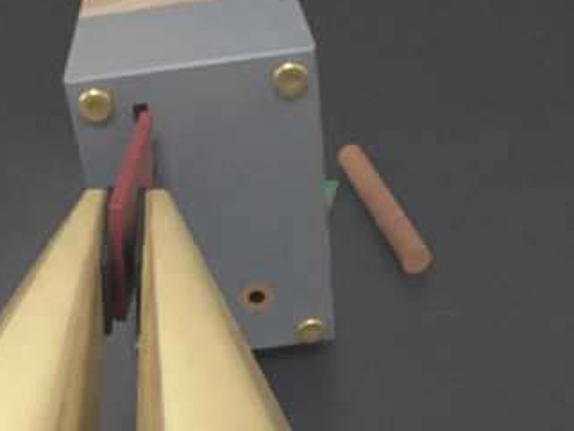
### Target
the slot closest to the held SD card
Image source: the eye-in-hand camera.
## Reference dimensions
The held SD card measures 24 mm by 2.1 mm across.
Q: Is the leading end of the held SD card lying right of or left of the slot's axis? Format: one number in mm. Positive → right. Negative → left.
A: -0.3
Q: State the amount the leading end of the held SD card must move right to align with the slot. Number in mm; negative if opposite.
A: 0.3
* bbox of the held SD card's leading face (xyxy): [141, 110, 153, 217]
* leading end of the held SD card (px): (147, 166)
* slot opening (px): (149, 159)
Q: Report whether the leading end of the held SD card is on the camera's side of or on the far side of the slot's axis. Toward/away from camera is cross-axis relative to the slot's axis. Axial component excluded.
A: camera's side
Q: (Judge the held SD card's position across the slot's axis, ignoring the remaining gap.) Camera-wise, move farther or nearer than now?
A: Farther
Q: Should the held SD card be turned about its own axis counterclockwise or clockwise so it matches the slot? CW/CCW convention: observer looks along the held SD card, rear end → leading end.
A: counterclockwise
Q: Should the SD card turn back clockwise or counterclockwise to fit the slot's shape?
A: counterclockwise
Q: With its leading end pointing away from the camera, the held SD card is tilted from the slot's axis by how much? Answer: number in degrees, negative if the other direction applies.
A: -1
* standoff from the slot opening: 6.2 mm
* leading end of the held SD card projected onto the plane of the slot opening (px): (148, 150)
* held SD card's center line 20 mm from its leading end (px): (129, 225)
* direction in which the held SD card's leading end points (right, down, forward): [0.14, -0.50, 0.86]
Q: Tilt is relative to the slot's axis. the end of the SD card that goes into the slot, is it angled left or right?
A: right
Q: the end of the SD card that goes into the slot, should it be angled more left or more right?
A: left
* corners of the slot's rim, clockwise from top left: (131, 106), (146, 104), (165, 209), (152, 211)
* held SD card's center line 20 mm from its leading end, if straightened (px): (145, 224)
